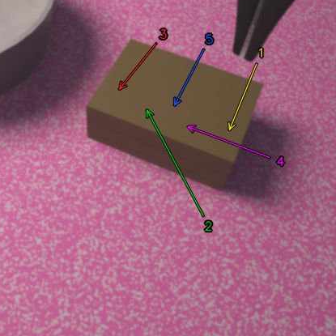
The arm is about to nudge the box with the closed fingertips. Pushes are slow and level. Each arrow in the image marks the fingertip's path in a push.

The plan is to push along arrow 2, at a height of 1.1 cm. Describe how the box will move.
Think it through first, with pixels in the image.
The push goes from (203, 216) to (147, 110).
In the image, it goes mostly up.
The center of mass is at (173, 111). Projected to the push's height, it's at (172, 116).
The push's line passes left of the center of mass.
Pushing up, left of the center of mass, turns it clockwise.
Answer: It slides, and turns clockwise by about 15° (seen from above).
